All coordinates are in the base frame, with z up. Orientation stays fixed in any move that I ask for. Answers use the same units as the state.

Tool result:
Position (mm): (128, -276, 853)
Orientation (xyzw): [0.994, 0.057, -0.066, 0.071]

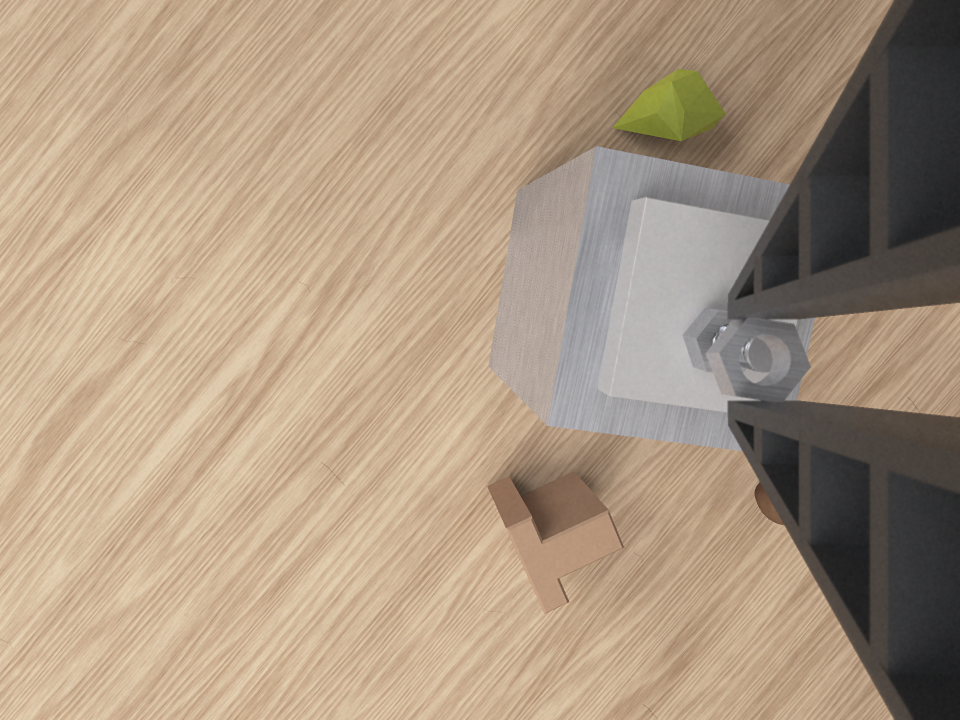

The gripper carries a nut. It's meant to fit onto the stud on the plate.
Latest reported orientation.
[0.994, 0.057, -0.066, 0.071]
